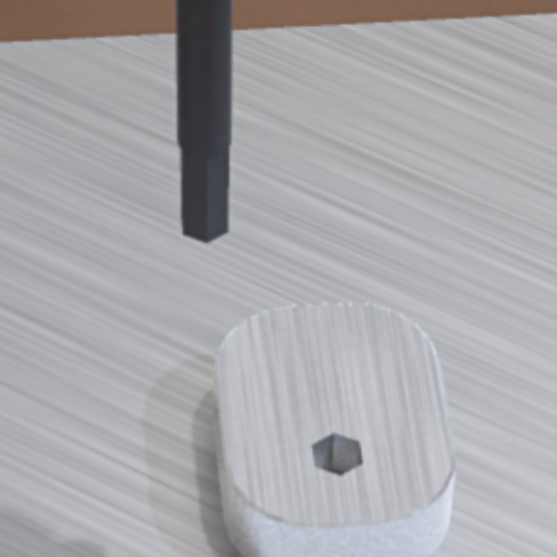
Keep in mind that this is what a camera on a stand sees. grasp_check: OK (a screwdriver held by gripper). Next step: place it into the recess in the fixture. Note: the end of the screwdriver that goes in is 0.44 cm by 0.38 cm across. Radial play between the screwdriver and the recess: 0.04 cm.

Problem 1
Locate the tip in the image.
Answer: [204, 226]
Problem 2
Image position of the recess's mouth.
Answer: [337, 454]
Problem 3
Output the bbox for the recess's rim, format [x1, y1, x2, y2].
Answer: [311, 433, 362, 474]
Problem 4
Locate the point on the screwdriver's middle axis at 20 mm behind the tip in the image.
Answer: [204, 45]
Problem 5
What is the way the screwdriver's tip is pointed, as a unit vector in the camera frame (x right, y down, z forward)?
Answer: [-0.04, 0.62, 0.79]
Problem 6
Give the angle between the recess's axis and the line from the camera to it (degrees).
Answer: 39 deg
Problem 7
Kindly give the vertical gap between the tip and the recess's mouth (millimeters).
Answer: 33.7 mm
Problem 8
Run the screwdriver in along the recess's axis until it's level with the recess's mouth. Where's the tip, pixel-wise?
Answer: [205, 481]
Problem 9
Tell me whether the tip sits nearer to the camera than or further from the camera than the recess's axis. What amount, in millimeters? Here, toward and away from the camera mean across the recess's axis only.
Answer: nearer, 3.7 mm
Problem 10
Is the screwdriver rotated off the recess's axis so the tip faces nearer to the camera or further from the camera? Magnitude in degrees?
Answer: 0 deg
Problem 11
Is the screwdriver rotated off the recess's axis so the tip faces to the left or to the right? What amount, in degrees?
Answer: 0 deg
